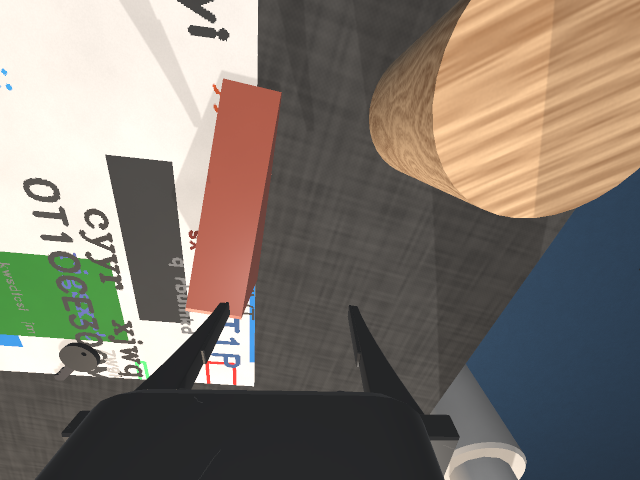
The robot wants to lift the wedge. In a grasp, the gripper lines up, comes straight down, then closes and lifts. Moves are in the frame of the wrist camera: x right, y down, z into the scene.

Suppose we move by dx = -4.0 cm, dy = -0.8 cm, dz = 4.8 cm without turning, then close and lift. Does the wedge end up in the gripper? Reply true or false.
true

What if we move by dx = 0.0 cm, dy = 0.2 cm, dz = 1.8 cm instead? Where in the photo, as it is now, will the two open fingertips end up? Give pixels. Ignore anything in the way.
[242, 302] and [344, 305]

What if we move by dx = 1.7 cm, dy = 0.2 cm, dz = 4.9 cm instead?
[282, 290] and [365, 292]
